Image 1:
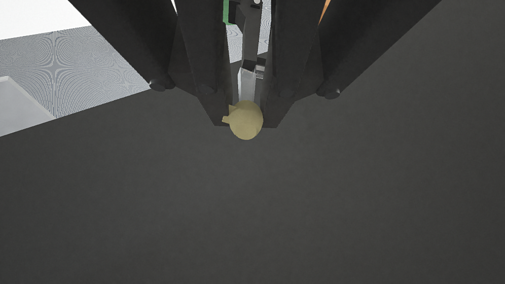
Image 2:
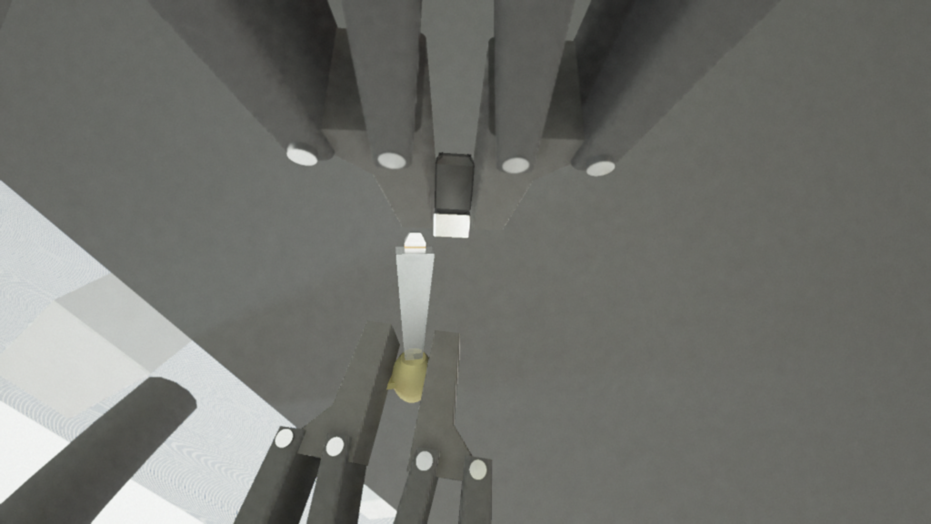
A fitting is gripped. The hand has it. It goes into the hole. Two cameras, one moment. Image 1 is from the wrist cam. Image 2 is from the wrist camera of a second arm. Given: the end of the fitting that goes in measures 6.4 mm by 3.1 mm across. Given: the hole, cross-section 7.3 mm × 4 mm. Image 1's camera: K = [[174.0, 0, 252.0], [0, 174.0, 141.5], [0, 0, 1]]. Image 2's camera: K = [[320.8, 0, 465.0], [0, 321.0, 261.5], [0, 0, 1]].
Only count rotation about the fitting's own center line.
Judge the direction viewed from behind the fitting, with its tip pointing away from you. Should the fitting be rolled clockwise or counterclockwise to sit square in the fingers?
Counterclockwise

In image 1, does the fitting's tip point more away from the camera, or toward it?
Away

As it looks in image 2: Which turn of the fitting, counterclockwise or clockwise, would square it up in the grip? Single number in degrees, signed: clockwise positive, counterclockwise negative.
19

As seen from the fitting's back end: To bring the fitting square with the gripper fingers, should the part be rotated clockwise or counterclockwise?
Counterclockwise
